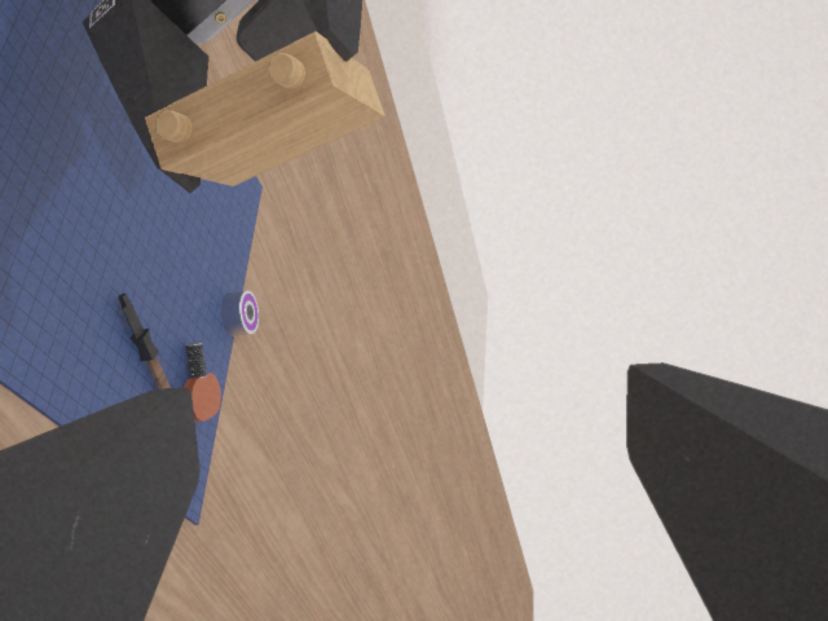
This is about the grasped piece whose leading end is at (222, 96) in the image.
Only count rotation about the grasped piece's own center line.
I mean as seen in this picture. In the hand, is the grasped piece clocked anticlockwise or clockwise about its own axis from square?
Clockwise
